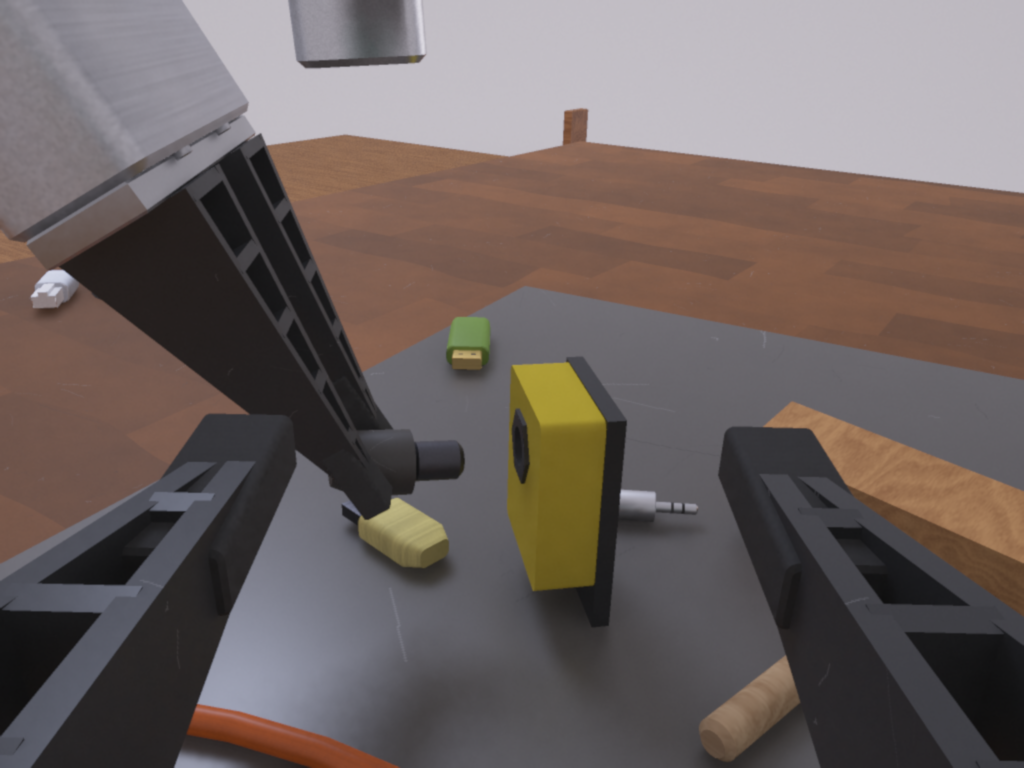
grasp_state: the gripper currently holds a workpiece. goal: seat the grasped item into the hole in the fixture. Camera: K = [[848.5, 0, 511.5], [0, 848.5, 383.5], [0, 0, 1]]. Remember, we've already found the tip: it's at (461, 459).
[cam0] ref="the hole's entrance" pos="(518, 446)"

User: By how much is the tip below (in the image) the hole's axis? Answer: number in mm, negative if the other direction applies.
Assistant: +2.5
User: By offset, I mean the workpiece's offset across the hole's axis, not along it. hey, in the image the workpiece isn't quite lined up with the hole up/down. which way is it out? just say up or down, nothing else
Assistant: down
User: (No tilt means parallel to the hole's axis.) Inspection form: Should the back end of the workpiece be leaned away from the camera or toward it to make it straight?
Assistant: The back end should be leaned 8° away from the camera.
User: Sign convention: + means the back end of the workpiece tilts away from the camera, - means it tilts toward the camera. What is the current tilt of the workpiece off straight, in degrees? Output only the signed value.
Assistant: -8
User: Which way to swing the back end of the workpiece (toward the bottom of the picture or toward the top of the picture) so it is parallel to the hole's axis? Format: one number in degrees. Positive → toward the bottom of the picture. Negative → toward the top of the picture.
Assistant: +1
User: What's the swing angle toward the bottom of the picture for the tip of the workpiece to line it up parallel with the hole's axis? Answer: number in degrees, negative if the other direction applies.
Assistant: -1
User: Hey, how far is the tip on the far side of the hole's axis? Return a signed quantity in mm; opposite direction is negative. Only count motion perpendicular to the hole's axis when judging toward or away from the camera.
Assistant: +0.9
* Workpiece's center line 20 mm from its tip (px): (386, 462)
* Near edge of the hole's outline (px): (521, 445)
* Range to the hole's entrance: 22.9 cm
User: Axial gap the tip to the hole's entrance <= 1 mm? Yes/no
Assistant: No
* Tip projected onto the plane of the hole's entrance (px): (518, 455)
